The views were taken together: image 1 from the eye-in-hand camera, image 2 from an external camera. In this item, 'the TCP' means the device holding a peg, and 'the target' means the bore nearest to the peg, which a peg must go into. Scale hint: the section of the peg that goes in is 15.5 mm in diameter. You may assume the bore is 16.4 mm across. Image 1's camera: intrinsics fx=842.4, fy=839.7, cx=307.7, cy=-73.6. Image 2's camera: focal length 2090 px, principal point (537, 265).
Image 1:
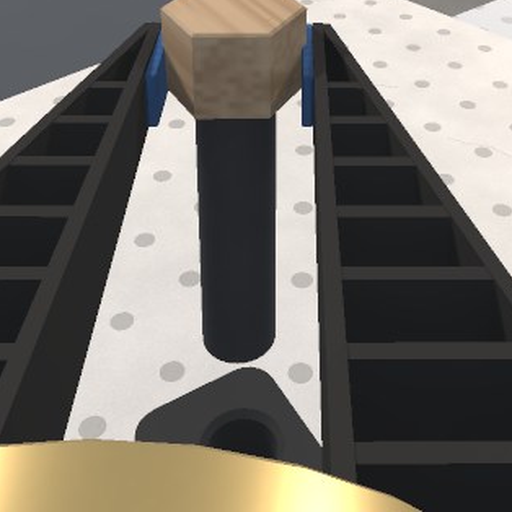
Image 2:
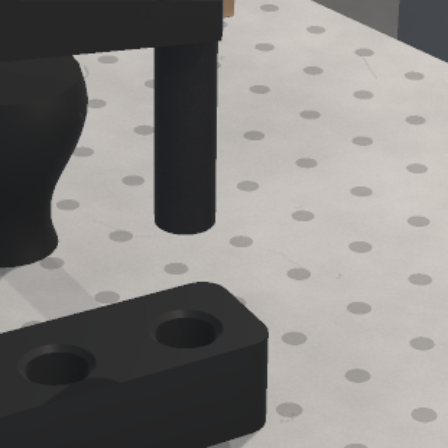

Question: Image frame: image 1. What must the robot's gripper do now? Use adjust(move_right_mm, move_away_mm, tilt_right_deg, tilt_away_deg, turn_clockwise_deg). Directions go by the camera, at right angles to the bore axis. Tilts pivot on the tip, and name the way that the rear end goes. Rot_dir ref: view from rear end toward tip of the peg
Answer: adjust(0.1, 0.4, 0, 0, 0)
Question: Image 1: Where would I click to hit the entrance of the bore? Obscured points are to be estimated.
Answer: (241, 445)
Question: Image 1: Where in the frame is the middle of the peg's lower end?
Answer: (239, 333)
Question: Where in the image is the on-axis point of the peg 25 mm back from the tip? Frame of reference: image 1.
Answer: (237, 237)
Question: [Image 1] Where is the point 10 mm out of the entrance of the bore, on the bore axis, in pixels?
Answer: (241, 412)
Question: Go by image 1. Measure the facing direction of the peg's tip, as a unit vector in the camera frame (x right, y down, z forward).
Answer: [-0.01, 0.94, 0.33]
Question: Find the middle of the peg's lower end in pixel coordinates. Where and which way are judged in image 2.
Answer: (184, 220)
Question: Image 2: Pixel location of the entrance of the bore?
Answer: (185, 328)
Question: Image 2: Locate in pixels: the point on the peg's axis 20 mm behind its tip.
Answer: (185, 150)
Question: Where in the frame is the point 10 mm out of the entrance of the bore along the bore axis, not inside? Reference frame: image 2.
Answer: (186, 296)
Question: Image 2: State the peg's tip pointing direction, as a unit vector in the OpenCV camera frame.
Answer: [-0.09, 0.86, 0.50]
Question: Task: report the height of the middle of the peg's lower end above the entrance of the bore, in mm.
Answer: 32.7
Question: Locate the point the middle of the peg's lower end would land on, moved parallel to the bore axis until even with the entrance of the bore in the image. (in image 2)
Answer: (184, 328)
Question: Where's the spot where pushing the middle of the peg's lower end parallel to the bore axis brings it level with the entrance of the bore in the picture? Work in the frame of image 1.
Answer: (241, 447)
